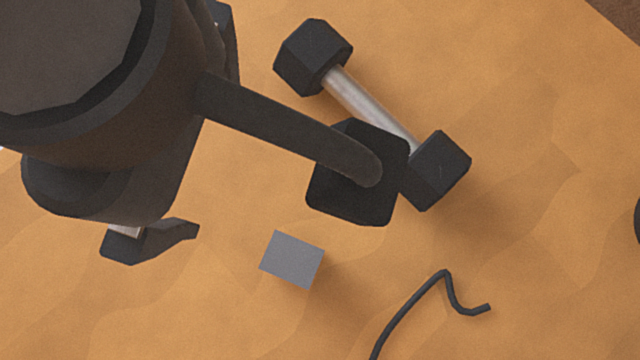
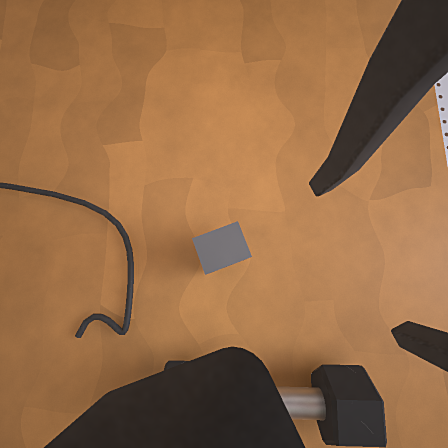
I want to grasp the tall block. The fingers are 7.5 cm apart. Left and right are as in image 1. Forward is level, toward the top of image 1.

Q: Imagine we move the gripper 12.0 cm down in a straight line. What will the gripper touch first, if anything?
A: Nothing
